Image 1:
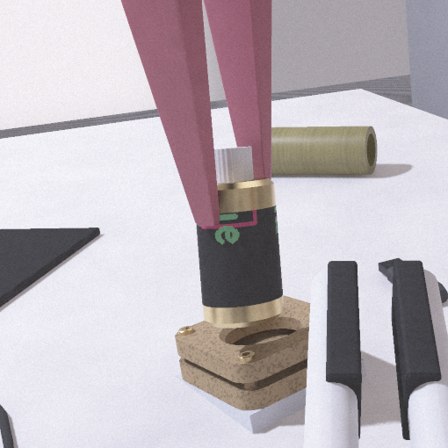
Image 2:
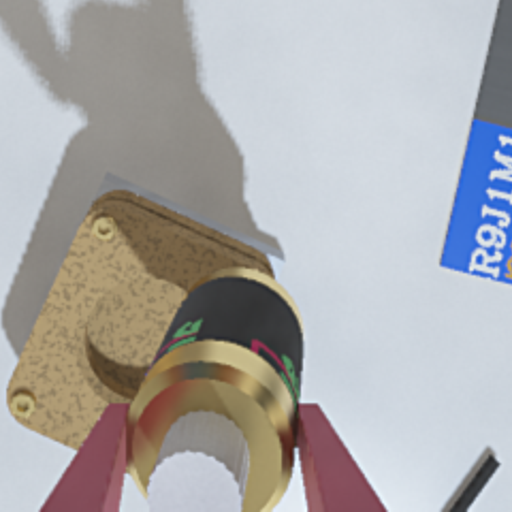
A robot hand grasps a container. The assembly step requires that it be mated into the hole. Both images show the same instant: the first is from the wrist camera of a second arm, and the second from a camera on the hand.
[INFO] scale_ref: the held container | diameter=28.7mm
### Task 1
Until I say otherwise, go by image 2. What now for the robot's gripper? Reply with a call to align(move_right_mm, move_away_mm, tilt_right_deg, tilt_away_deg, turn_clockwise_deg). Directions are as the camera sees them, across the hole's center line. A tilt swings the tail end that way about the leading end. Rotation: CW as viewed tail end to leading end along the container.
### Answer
align(-21.5, 10.1, 8, 0, 0)
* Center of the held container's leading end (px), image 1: (244, 319)
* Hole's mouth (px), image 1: (262, 326)
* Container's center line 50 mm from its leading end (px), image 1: (233, 180)
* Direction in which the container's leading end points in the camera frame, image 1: [0.08, 1.00, -0.02]
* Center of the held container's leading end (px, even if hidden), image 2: (240, 328)
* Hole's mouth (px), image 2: (145, 343)
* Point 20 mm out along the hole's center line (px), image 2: (138, 384)
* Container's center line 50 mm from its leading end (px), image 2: (206, 454)
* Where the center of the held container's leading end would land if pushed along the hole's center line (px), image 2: (238, 306)
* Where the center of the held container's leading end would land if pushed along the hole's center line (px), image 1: (250, 352)
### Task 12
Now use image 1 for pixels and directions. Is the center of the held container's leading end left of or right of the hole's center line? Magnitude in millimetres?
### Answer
Left, 6.2 mm
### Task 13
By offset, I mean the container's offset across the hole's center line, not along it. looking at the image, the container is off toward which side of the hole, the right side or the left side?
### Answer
the left side
